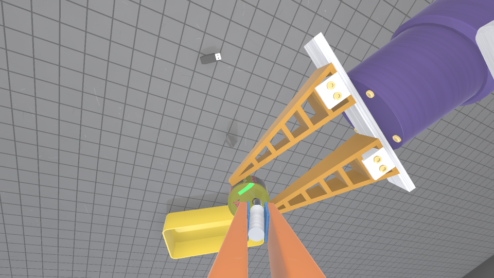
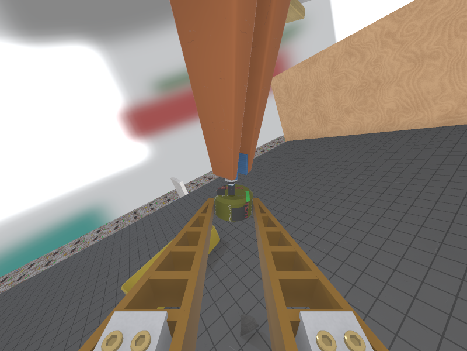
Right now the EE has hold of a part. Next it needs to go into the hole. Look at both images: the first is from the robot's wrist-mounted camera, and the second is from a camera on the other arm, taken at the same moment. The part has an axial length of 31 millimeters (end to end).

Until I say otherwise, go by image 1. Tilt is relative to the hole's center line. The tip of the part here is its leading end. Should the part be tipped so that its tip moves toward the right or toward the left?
Its tip should move toward the left.

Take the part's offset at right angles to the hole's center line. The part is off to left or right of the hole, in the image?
Right

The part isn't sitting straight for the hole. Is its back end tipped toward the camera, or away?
Away

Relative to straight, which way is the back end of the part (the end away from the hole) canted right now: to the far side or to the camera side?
Far side
